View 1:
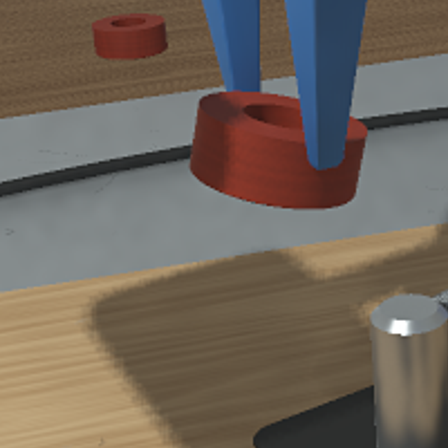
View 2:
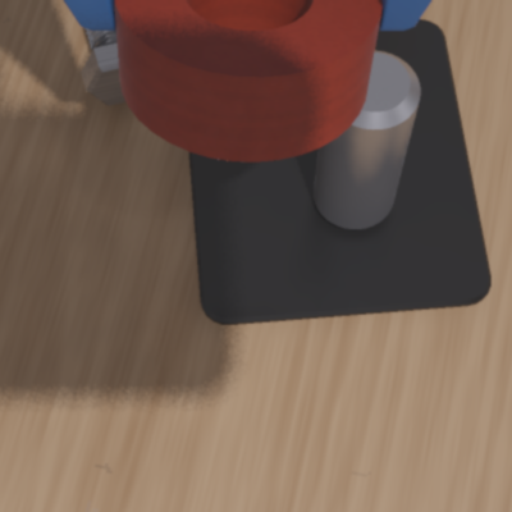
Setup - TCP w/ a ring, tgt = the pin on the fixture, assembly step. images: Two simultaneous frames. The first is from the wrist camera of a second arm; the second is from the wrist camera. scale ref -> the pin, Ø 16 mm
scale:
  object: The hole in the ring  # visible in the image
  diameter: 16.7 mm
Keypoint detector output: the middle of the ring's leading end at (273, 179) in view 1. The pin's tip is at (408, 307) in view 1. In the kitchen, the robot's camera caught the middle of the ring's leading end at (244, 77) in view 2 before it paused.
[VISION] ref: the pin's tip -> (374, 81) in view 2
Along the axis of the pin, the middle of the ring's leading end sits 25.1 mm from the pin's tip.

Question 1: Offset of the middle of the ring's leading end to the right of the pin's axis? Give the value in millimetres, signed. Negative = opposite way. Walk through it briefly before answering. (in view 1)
Bottom at (273, 179), pin at (408, 307)
Gap along the axis ≈ 25.1 mm
Pushed straight on, it lands at (282, 290)
Its miss has a component of 124.8 px to the left
Scale that way ≈ 4.81 px/mm
Offset = 124.8 / 4.81 = 25.9 mm
=> -25.9

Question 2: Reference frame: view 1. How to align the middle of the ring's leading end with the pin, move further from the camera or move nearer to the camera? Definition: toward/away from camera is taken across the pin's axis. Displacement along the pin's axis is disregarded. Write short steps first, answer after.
View 1: bottom at (273, 179), pin at (408, 307)
View 2: bottom at (244, 77), pin at (374, 81)
Let g be the gap along the axis, d the offset away from view 1's camera, and s the offset to the right in view 1
s ≈ -25.9 mm
In view 1 it looks 26.9 mm out along the axis: 0.89 g + 0.46 d + 0.03 s = 26.9
In view 2 it looks -17.6 mm across the axis (right is positive): -0.97 d + 0.25 s = -17.6
Solving: g = 25.2 mm, d = 11.5 mm
=> nearer

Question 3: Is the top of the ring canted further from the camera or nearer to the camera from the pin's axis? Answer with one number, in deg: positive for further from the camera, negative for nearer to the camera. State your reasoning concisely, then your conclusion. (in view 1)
If it were straight, the ring would be seen about 69° from end-on
It's seen about 72° from end-on
Its top leans 72 - 69 = 3° further from the camera, so its bottom points nearer to the camera
=> 3
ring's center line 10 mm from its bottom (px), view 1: (281, 132)
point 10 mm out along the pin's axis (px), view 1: (407, 262)
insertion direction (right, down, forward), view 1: [0.03, 0.91, 0.42]
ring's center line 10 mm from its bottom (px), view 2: (247, 13)
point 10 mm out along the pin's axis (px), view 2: (381, 41)
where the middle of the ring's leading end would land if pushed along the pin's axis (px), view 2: (244, 177)
